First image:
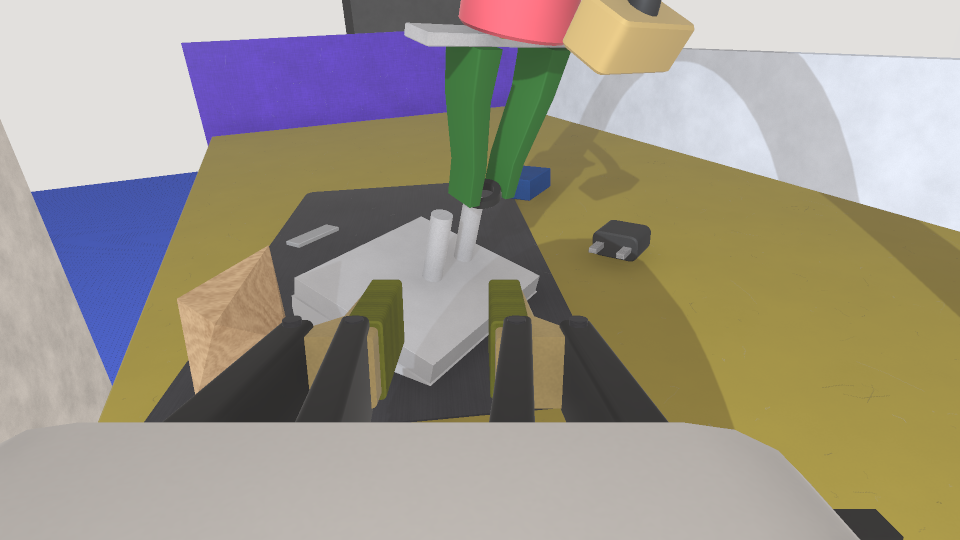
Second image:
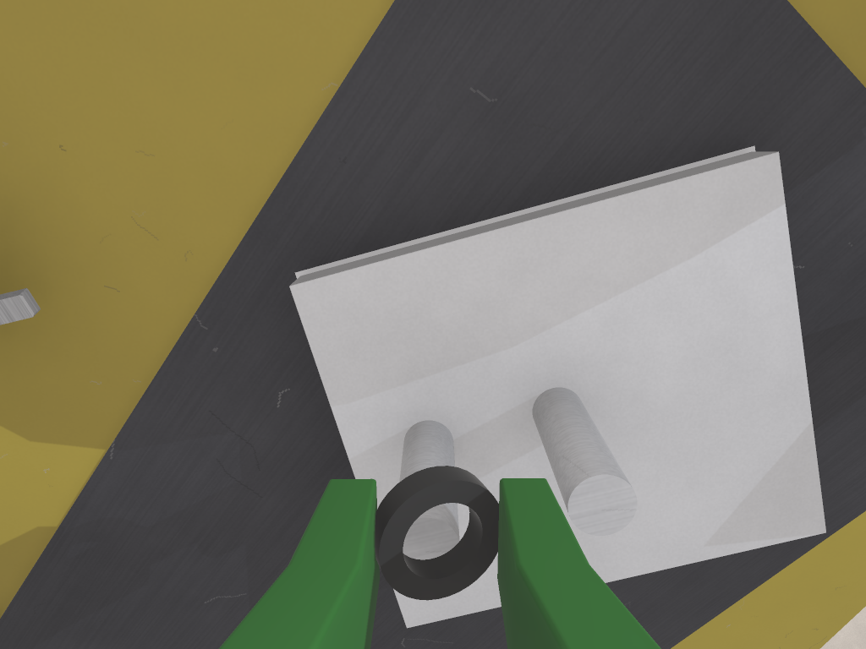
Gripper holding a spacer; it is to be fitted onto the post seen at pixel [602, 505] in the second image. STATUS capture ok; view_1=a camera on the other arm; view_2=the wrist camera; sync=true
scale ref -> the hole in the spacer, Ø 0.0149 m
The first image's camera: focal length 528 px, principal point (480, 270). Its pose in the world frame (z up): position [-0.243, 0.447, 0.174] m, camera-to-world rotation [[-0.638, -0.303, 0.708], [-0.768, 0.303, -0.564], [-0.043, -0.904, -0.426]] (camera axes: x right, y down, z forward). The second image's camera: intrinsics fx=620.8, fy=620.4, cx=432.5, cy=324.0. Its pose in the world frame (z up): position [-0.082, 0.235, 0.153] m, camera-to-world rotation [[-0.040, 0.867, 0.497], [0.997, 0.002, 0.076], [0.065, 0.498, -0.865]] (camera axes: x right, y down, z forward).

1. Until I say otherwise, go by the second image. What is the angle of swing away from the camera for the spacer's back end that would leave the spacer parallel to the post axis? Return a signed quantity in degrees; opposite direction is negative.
-5
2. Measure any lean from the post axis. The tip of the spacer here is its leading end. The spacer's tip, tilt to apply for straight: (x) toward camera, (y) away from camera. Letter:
y
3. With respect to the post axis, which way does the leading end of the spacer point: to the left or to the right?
left
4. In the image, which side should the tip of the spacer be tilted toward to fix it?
Right
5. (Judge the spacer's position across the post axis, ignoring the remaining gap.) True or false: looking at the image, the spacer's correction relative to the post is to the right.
True
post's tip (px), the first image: (442, 214)
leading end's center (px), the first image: (483, 197)
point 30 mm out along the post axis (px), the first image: (449, 168)
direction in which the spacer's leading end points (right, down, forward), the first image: [0.10, 0.68, 0.72]
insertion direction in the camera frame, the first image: [-0.18, 0.82, 0.54]
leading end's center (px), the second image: (432, 523)
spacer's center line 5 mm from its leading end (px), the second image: (442, 539)
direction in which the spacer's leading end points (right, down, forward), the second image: [-0.35, -0.25, 0.90]
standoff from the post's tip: 5.4 mm
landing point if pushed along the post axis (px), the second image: (432, 507)
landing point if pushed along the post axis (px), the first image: (481, 204)
